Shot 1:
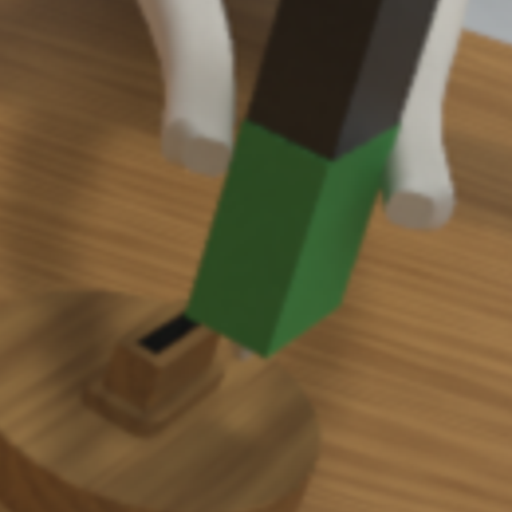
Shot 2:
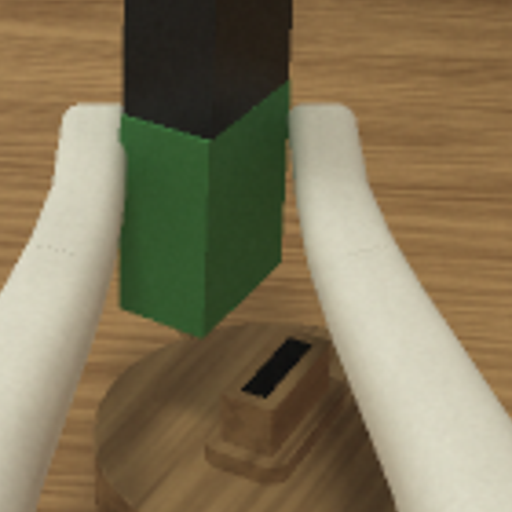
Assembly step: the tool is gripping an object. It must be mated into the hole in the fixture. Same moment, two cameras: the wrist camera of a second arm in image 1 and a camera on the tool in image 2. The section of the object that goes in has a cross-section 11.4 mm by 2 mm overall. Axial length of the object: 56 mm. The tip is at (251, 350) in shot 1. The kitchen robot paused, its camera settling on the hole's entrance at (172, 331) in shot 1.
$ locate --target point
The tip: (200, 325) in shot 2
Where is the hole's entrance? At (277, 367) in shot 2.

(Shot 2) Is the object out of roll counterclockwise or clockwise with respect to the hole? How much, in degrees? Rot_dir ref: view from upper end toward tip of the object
2 deg clockwise
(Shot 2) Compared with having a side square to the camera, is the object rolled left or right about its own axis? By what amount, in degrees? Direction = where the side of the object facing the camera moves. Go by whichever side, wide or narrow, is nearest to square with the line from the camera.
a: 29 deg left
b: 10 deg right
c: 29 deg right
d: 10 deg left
a
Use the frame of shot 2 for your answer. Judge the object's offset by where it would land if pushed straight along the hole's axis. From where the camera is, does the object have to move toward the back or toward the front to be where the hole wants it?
front
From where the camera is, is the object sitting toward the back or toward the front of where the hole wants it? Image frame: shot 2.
back
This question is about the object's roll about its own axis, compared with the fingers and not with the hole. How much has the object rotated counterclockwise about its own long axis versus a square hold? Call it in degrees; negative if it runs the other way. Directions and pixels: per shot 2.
-31
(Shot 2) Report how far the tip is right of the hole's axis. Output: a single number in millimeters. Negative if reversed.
-9.5
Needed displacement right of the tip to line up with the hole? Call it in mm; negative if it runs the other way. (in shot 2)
+9.5
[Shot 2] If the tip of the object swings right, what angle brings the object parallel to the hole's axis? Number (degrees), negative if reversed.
+1
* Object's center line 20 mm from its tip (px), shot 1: (297, 208)
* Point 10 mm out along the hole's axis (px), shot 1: (194, 264)
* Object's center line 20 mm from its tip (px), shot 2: (205, 184)
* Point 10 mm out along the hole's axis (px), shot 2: (279, 297)
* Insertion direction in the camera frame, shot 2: [0.00, 0.89, 0.46]
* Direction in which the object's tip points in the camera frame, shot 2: [-0.02, 0.88, 0.47]
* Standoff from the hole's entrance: 2.9 mm
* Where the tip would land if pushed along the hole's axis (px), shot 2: (200, 345)
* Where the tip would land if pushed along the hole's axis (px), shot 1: (244, 369)
